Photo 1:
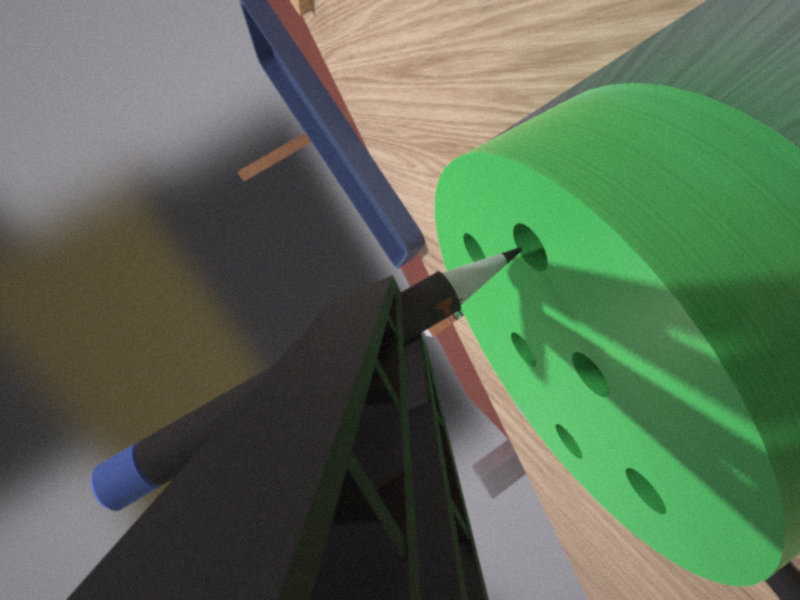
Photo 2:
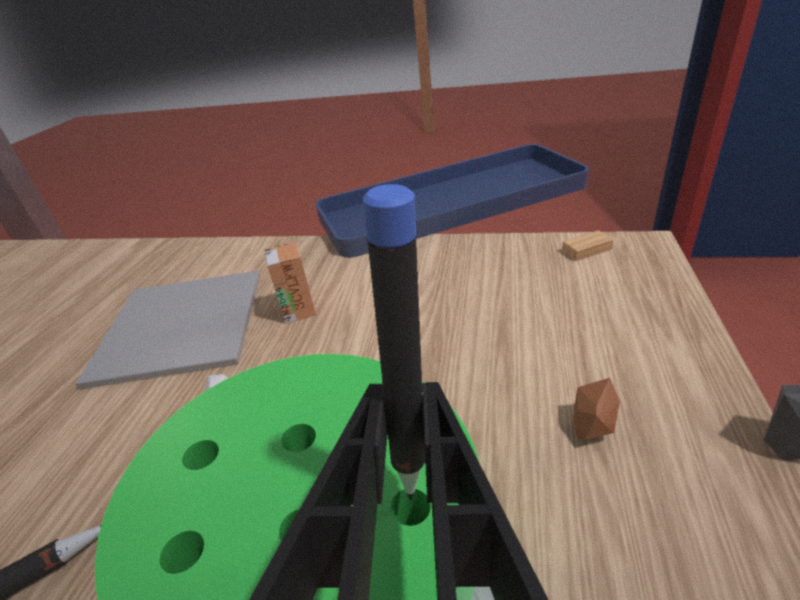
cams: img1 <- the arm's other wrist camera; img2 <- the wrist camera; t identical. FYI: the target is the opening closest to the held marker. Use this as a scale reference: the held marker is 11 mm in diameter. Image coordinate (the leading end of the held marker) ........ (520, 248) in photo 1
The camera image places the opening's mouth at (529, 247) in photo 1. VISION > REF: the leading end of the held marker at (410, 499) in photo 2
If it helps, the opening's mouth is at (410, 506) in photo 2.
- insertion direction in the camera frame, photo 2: [0.04, 0.82, 0.57]
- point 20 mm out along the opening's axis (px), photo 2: (408, 470)
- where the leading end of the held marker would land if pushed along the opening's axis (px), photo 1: (525, 246)
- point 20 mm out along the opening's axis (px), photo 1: (462, 286)
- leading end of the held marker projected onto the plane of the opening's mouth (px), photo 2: (410, 501)
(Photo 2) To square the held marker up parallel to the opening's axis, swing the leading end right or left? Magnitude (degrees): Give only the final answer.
0.7 deg left
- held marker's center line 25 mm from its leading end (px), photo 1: (436, 297)
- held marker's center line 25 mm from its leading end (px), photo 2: (407, 451)
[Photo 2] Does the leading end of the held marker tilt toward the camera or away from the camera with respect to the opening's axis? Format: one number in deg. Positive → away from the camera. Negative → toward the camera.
-0.8
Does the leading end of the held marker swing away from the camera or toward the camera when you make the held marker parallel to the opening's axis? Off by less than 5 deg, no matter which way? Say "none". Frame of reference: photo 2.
none
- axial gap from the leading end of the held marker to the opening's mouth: 1 mm
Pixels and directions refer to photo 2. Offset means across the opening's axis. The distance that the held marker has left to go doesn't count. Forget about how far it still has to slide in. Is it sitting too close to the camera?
No
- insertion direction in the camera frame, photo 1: [0.86, -0.48, 0.16]
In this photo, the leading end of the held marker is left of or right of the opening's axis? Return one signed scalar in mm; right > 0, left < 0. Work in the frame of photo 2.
0
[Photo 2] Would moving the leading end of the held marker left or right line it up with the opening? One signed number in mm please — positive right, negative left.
0
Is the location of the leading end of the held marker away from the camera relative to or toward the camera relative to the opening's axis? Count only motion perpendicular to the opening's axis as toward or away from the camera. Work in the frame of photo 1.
away
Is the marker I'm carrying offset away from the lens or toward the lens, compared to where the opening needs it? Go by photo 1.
It's offset away from the lens.
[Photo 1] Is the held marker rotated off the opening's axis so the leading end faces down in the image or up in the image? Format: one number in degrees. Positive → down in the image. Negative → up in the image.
-0.4
